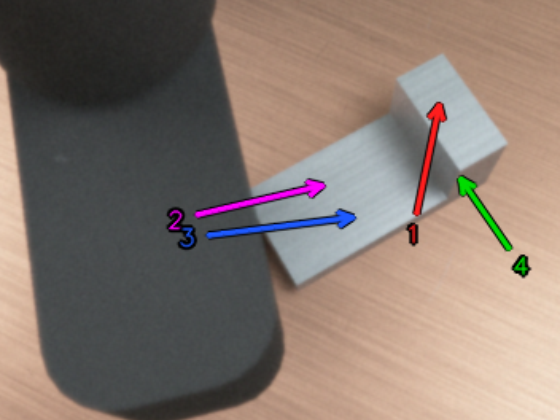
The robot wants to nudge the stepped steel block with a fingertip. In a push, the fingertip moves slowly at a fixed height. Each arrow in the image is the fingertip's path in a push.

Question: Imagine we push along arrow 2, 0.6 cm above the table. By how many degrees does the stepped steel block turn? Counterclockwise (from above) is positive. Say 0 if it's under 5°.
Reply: 0
